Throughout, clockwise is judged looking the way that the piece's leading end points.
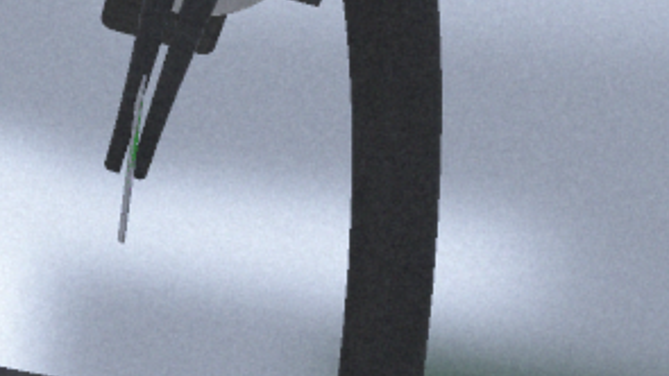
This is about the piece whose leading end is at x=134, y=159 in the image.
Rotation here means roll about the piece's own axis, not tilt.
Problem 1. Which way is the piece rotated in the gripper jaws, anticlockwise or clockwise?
clockwise
